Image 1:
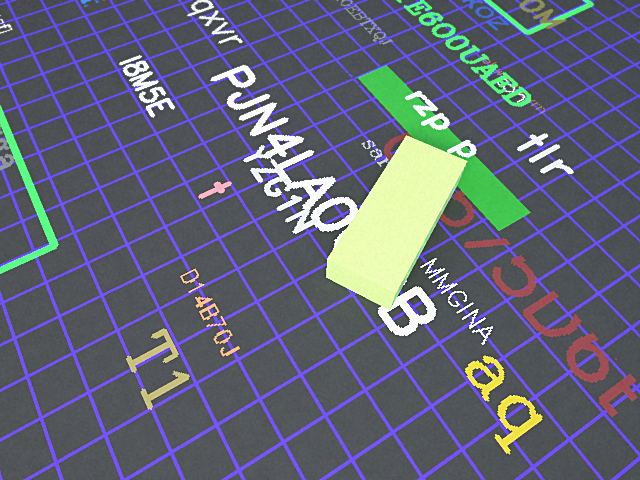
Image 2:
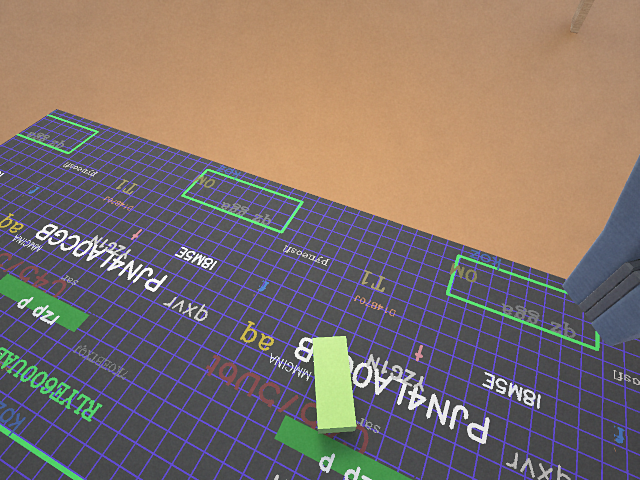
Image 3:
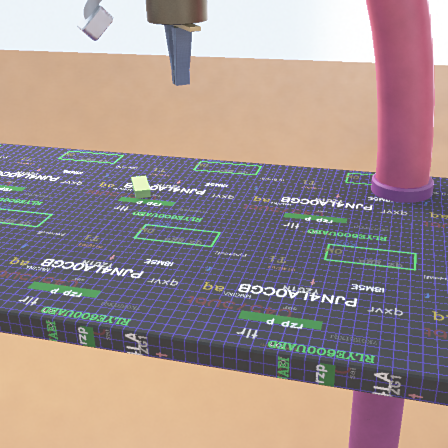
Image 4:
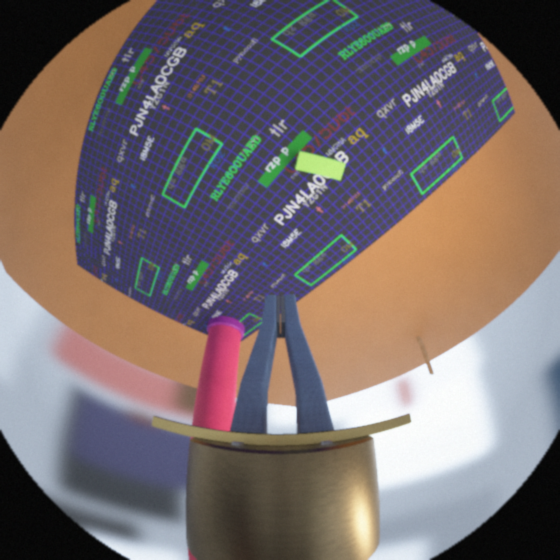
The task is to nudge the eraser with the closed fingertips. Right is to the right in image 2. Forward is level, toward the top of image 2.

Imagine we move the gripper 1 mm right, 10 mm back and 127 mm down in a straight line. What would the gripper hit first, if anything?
Nothing
